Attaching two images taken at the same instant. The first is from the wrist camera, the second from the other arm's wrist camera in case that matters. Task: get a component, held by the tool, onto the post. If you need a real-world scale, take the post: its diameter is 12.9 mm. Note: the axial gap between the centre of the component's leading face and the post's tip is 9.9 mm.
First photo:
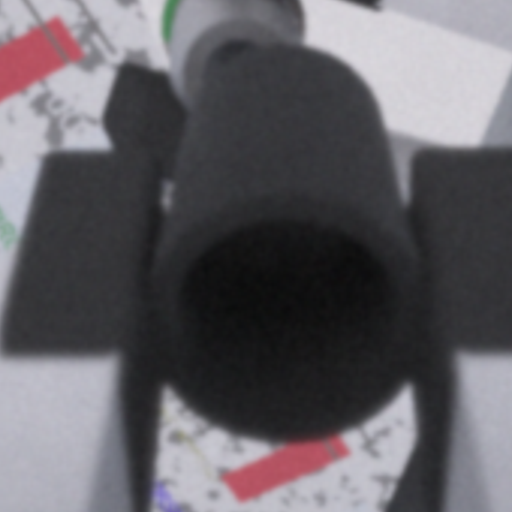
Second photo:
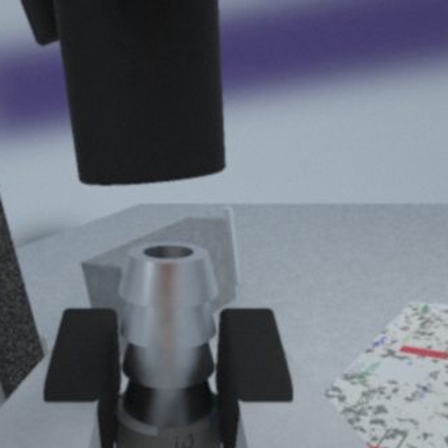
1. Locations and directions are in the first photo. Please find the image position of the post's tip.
x=239, y=74

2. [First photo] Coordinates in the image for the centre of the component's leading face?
x=285, y=138

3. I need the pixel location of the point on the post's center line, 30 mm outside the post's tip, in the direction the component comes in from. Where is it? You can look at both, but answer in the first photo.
x=251, y=177

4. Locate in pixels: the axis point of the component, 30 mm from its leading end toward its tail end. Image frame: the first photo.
x=287, y=312

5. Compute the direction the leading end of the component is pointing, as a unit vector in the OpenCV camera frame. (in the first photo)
[0.00, -0.37, 0.93]

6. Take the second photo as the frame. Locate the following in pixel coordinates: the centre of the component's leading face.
x=152, y=175

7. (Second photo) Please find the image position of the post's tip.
x=168, y=251

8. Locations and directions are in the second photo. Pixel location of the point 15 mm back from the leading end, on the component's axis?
x=138, y=23

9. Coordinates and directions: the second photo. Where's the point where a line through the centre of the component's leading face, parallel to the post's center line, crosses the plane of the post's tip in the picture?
x=153, y=261

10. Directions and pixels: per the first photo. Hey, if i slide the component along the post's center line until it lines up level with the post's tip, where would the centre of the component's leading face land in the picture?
x=278, y=108

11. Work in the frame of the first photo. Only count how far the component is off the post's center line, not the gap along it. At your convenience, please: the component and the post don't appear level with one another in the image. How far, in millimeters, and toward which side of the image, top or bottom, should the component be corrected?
Toward the top, 3 mm

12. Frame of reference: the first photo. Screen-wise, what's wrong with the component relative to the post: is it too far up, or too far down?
It's too far down on the screen.

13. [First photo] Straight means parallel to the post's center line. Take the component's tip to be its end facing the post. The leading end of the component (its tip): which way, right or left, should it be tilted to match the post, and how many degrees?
Left, 3°

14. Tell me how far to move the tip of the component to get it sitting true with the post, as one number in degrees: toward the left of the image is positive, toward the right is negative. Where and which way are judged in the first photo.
3°

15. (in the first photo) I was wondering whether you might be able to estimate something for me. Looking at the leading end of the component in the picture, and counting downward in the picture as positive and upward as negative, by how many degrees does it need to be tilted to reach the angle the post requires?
+4°

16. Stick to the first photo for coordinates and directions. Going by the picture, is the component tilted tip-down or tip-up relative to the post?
tip-up

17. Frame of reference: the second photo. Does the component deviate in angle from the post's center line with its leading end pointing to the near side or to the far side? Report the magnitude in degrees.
Near side, 2°

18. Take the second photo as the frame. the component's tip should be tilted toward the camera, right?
no

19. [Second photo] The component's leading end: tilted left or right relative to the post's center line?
Right

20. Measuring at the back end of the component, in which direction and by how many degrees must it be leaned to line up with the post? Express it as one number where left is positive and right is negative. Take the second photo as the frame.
-5°

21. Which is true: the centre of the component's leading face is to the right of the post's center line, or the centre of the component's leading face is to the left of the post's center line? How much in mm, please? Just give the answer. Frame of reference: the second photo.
Left, 2 mm

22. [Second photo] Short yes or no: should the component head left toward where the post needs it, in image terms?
No
